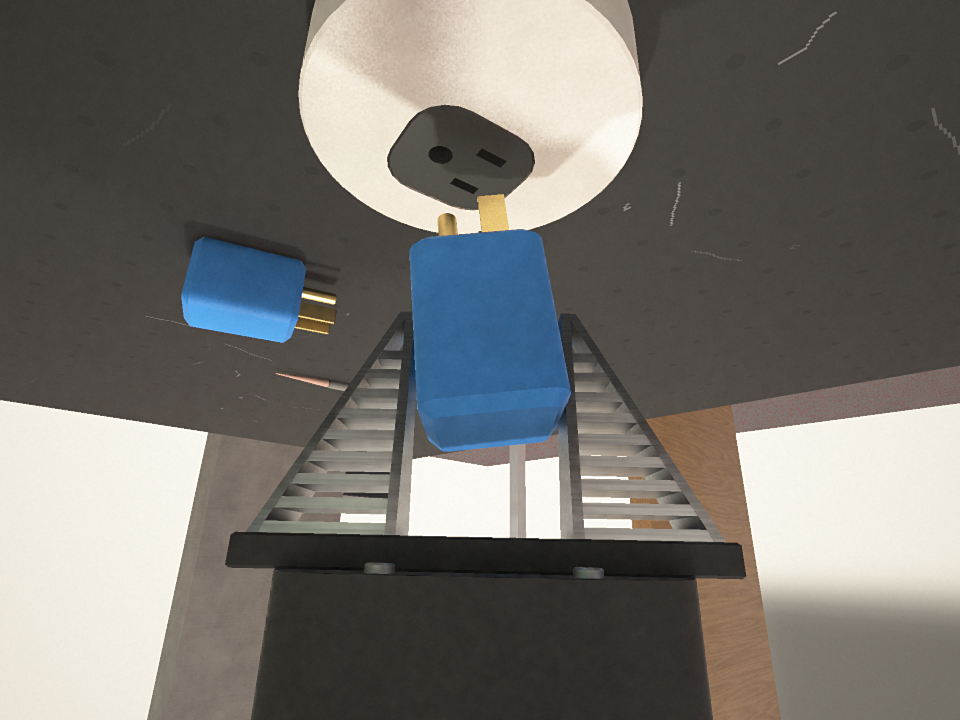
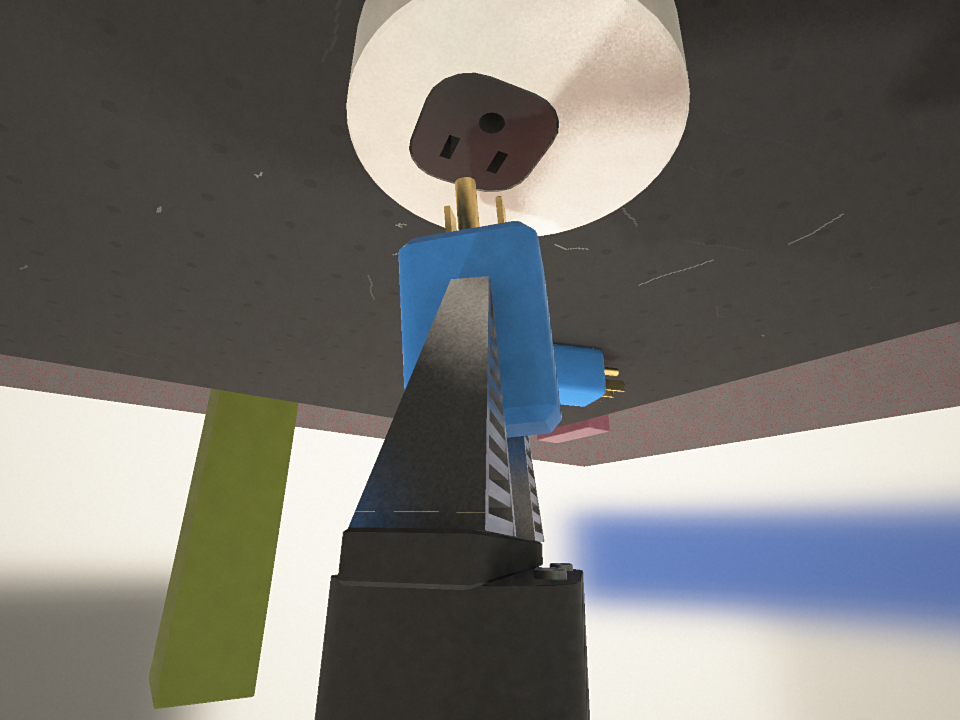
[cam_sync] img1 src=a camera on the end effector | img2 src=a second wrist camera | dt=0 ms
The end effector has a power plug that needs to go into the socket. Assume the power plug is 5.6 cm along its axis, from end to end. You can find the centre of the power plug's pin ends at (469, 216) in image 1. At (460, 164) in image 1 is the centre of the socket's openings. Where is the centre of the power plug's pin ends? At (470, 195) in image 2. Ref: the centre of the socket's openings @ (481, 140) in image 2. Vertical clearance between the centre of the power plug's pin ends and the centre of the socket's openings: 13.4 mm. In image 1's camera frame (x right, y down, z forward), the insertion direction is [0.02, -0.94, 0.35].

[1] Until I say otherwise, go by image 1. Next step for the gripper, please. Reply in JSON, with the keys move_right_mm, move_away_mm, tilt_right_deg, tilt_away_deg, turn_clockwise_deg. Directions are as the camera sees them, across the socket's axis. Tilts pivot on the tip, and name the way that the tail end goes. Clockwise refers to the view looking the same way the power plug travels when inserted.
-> {"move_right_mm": -2.8, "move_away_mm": -2.8, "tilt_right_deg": -7, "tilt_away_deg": 5, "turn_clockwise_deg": 34}
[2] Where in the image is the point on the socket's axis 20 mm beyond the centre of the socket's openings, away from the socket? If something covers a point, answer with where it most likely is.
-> (457, 231)
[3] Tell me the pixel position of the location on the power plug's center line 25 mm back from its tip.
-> (479, 300)
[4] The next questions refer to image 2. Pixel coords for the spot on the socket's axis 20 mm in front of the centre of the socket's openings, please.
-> (480, 210)
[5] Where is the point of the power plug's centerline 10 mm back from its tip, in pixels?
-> (473, 233)
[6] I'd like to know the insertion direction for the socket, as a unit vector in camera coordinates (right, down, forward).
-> [0.02, -0.94, 0.35]
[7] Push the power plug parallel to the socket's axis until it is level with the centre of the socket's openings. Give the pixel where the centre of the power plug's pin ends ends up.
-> (471, 150)
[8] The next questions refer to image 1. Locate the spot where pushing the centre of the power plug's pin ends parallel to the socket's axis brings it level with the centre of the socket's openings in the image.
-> (471, 173)
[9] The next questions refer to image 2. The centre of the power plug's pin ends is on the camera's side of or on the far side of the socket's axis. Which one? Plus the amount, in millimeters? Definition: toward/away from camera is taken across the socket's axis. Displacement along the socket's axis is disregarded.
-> 3.3 mm to the far side
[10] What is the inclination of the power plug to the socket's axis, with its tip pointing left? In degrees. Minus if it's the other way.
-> 6
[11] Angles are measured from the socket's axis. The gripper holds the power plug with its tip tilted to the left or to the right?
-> The tip is tilted to the left.
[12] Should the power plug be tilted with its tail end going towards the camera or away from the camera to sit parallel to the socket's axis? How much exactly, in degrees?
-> 6° towards
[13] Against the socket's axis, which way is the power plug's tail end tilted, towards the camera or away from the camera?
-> away
